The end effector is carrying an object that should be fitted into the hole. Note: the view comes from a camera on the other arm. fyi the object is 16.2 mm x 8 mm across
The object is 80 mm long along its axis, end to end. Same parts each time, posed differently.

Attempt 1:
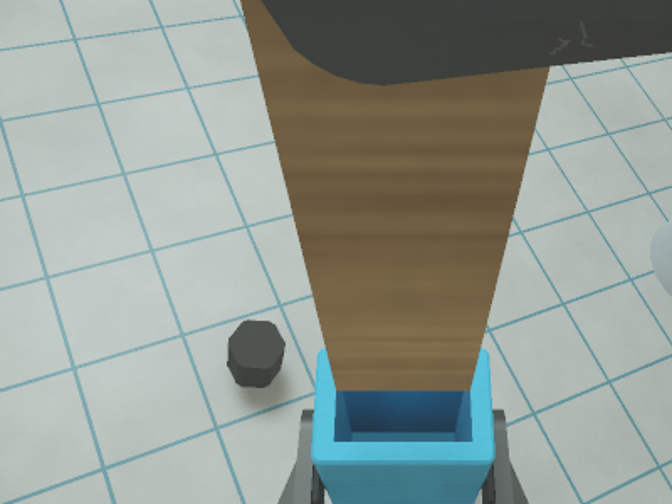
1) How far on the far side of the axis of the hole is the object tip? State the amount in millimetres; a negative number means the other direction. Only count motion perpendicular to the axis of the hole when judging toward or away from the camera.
-0.1
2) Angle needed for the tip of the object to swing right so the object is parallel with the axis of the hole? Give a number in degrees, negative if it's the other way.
0.0
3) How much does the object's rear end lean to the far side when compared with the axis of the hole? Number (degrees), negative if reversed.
0.1
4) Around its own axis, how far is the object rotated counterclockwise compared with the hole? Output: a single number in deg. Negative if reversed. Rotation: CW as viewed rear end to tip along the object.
0.0

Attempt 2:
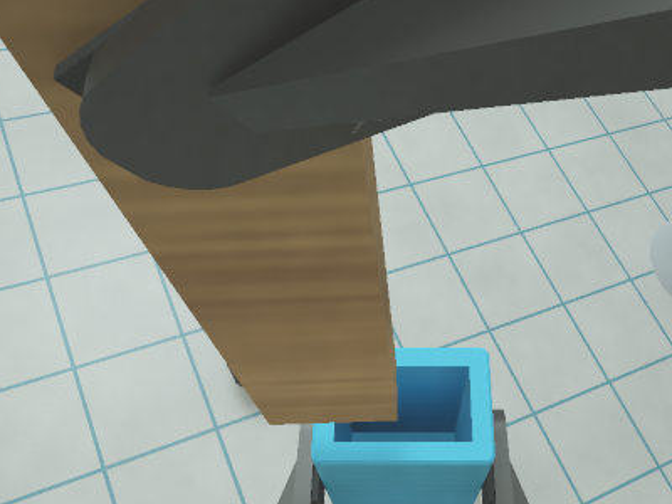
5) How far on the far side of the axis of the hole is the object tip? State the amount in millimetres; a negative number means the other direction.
-1.2
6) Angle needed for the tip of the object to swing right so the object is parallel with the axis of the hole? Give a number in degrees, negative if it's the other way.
-1.8
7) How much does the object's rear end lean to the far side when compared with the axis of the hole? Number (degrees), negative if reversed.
-0.4
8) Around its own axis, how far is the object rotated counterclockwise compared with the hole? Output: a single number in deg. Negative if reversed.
1.6

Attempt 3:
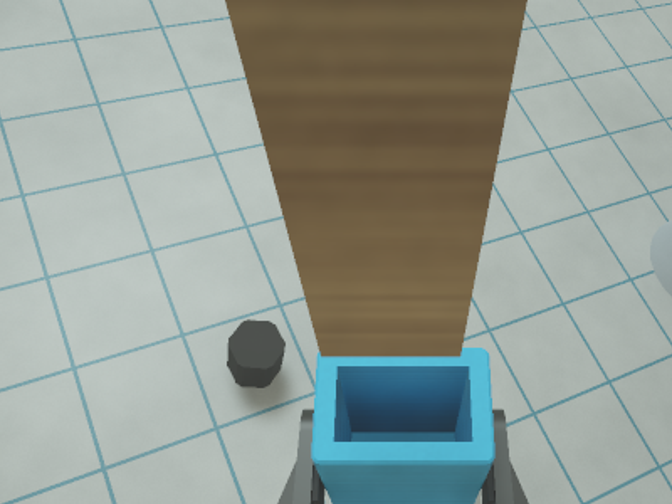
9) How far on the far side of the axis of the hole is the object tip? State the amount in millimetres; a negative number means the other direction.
2.3
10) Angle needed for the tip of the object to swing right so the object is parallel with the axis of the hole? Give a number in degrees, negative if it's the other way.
0.0
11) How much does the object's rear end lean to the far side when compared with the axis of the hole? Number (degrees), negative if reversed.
0.0
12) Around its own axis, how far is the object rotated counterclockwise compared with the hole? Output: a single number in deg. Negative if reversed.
0.0

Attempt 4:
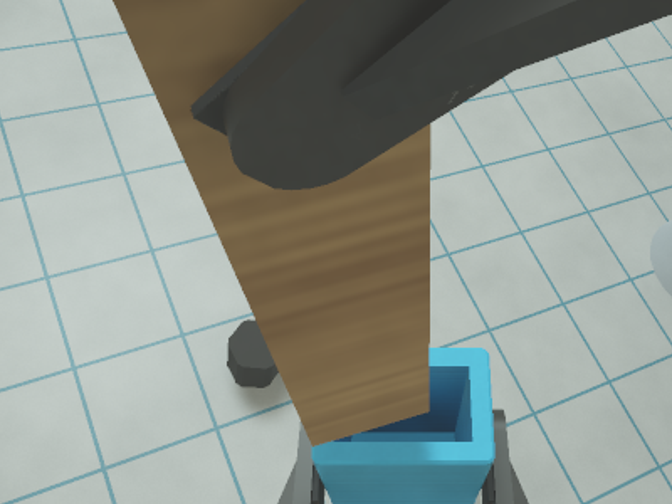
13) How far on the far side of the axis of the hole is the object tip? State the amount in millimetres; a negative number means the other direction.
-1.3
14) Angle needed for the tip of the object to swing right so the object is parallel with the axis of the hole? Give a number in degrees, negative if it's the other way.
-1.5
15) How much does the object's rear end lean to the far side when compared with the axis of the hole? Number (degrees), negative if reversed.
2.7
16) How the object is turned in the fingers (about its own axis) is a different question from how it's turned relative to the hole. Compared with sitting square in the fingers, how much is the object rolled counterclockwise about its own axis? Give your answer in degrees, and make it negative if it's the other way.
0.0
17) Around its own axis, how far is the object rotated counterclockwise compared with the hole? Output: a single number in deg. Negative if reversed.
17.0

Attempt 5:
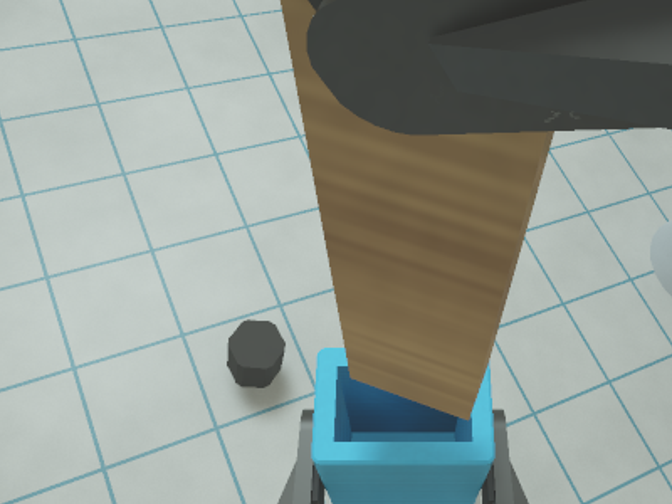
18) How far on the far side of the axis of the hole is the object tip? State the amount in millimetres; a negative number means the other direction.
0.6
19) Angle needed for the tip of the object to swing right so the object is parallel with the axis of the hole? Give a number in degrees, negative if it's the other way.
0.0
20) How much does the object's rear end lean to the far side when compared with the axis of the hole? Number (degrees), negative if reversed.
0.0
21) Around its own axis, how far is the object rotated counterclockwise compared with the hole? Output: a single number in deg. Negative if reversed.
-20.7

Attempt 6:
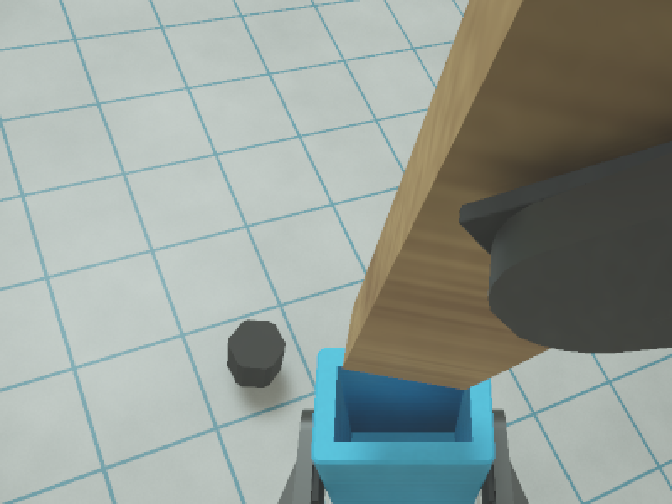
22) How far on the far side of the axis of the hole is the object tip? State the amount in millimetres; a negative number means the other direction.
3.0
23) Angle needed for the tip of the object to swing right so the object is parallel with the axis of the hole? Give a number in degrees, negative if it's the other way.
8.7
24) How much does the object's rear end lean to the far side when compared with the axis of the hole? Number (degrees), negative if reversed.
-12.7
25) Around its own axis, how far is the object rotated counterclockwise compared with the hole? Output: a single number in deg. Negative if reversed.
-7.8

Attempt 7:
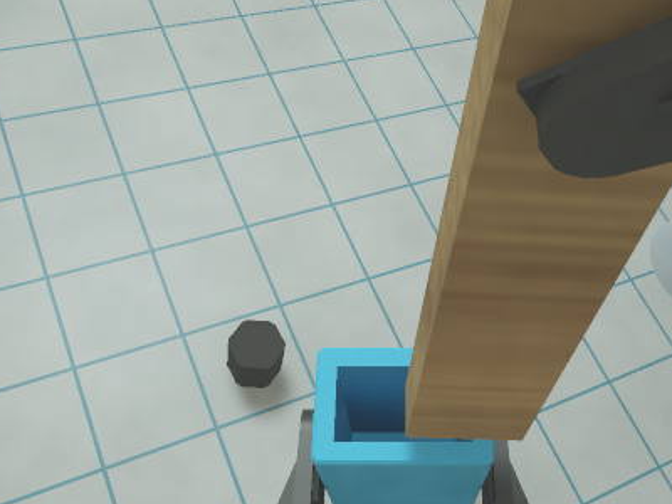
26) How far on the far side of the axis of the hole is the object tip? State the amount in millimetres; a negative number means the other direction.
-0.8
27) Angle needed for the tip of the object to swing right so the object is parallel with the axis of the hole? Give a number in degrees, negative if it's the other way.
4.3
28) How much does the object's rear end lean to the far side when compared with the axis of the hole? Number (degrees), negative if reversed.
7.5
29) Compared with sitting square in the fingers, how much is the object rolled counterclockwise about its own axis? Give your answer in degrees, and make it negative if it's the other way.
-0.3
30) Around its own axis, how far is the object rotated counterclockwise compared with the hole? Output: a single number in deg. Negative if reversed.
0.0

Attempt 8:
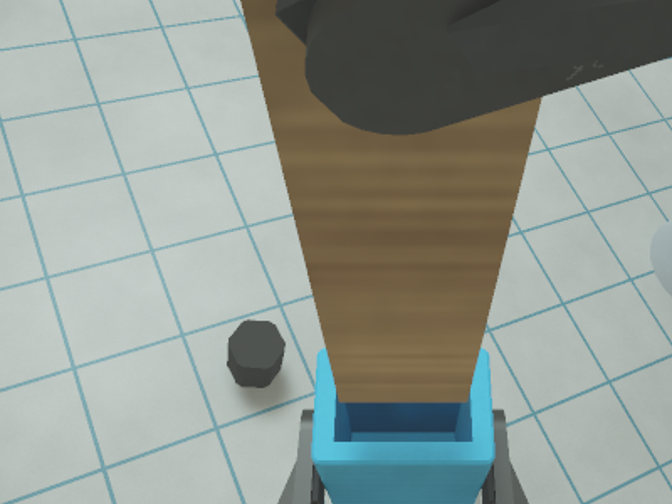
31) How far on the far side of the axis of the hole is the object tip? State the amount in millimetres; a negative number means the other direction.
0.0
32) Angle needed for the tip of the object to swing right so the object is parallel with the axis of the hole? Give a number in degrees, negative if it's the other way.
0.0
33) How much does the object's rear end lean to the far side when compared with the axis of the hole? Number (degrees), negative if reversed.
0.0
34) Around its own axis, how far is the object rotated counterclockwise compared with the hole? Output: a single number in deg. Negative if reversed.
0.0
